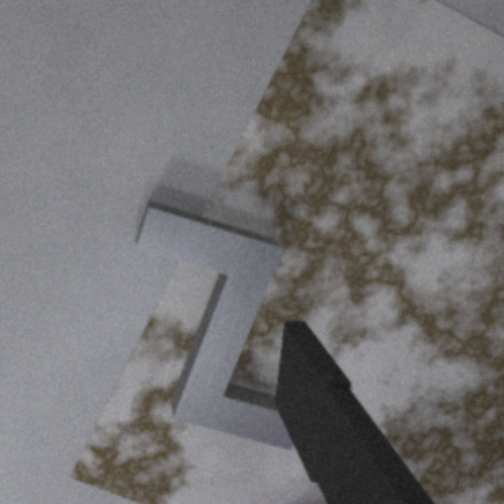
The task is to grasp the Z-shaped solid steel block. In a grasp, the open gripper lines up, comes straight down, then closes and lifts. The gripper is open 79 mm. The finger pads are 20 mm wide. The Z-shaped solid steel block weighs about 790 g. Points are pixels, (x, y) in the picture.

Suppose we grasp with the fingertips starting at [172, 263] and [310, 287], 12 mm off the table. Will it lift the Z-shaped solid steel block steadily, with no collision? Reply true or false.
false
